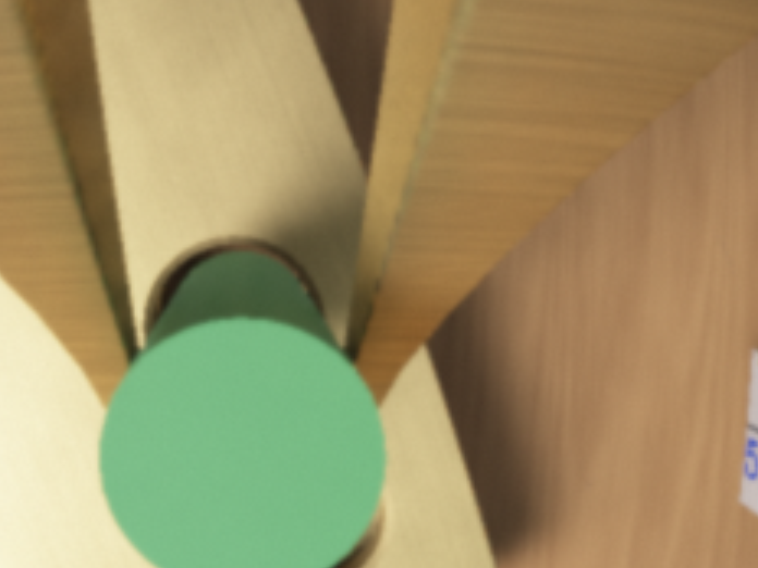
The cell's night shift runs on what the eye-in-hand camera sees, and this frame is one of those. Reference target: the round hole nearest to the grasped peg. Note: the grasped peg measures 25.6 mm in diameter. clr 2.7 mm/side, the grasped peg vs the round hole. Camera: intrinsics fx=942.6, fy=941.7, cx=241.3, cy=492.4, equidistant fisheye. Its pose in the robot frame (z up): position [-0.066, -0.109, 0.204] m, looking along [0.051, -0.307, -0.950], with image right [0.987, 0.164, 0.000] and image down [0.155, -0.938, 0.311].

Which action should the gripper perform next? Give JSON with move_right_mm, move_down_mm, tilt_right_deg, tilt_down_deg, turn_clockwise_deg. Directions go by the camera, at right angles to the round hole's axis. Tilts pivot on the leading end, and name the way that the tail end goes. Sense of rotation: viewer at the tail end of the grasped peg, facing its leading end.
{"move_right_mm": -1.4, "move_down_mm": 1.6, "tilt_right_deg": 0, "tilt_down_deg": 0, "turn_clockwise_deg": 0}
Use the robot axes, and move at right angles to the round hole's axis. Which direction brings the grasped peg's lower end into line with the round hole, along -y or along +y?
-y
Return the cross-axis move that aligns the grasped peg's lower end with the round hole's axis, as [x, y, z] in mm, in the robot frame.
[-1.2, -1.8, 0.0]
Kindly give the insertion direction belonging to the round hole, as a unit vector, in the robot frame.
[0.00, 0.00, -1.00]
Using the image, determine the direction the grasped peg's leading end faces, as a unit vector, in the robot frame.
[0.00, 0.00, -1.00]
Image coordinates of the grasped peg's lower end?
[241, 320]
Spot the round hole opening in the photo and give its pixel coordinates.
[233, 326]
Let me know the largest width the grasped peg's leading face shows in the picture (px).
139
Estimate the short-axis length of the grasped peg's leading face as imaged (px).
136
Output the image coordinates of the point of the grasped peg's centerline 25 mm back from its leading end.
[241, 341]
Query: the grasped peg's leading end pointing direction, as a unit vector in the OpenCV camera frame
[0.00, -0.31, 0.95]
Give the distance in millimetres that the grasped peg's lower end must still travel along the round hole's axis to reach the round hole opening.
Unclear when looking along the axis: roughly 0 to 9 mm. A look from the side would help.
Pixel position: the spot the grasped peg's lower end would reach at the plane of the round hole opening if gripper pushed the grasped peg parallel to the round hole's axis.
[241, 318]
